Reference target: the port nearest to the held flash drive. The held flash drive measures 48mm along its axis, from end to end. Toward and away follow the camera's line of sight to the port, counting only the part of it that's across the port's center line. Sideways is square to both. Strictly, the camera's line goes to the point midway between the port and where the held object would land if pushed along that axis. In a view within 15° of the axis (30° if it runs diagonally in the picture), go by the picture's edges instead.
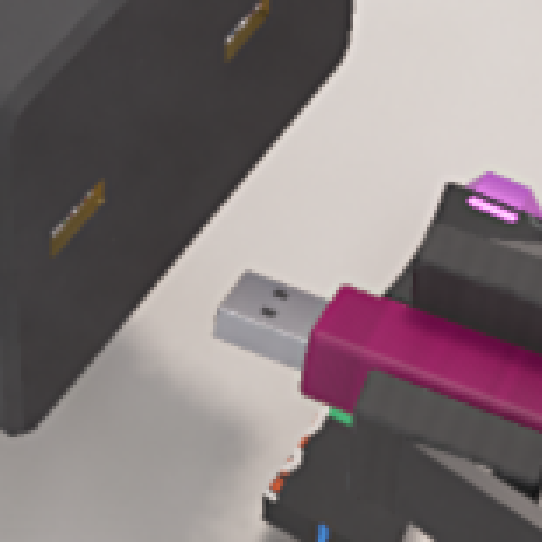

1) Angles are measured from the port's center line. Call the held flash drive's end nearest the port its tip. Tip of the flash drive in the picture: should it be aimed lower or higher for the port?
higher

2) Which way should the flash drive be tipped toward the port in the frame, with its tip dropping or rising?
rising

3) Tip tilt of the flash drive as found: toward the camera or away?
As found, the tip is tilted 5.3° toward the camera.
